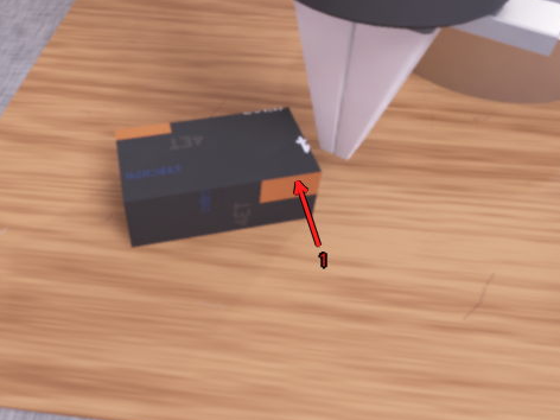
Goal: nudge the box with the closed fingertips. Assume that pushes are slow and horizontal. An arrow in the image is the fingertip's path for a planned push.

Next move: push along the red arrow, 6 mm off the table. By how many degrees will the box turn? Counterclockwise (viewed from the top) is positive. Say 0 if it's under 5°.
29

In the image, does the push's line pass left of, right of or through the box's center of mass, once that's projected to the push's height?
Right of it

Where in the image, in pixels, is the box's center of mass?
(213, 174)

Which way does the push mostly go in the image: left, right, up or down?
up

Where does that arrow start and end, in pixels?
From (318, 244) to (297, 182)
